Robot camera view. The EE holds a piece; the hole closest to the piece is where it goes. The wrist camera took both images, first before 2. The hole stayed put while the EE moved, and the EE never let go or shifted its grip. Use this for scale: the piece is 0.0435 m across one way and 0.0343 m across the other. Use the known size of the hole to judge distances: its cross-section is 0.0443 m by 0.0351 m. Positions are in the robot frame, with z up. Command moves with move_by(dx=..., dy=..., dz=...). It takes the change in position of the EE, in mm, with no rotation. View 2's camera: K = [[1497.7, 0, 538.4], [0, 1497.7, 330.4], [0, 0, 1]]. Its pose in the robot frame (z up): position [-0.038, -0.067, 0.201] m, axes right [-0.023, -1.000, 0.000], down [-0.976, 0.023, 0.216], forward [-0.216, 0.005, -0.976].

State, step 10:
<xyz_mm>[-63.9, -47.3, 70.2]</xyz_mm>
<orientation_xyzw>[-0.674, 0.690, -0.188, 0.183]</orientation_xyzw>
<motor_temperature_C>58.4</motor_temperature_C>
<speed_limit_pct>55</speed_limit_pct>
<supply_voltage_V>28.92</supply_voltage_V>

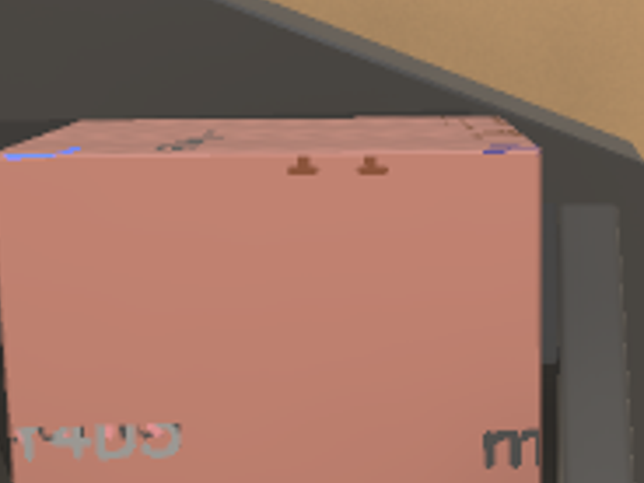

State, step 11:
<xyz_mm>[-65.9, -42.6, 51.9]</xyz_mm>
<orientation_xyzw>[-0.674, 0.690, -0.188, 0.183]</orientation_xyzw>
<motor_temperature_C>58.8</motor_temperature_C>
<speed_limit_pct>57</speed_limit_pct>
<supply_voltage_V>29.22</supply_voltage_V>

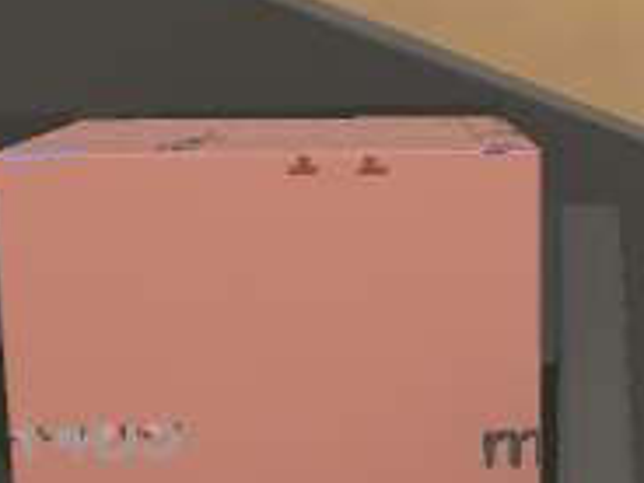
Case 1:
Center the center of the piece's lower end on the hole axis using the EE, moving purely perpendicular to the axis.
move_by(dx=0.0, dy=-0.2, dz=0.0)
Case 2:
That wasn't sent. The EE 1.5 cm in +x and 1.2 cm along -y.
move_by(dx=15.0, dy=-12.0, dz=0.0)
